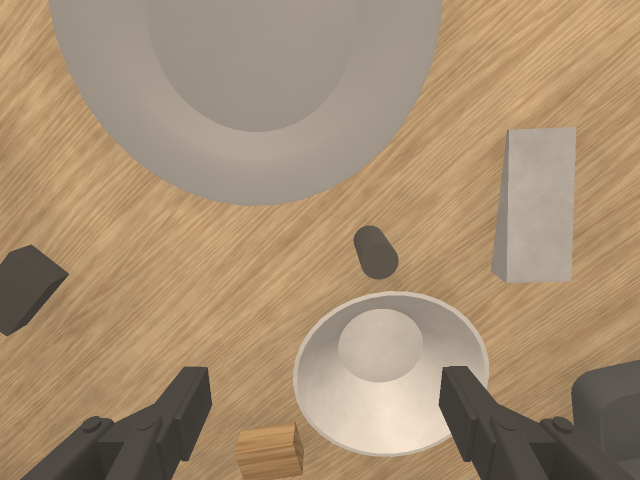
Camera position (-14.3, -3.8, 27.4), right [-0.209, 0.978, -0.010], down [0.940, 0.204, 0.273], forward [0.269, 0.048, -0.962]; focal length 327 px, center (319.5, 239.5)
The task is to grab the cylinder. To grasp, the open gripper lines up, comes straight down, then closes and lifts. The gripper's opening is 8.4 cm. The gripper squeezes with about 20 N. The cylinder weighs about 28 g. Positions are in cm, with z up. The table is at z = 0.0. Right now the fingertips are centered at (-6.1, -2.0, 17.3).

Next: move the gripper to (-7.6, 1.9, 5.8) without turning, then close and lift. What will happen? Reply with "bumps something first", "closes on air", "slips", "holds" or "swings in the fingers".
closes on air
